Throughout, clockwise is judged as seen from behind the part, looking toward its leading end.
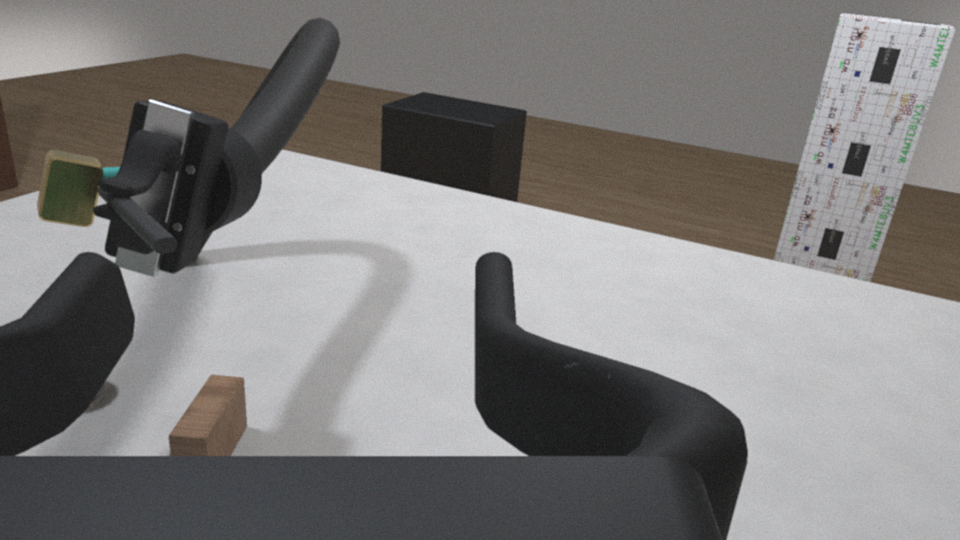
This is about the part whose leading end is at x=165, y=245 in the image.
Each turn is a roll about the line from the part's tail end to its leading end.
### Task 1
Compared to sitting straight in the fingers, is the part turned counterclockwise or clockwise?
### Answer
clockwise
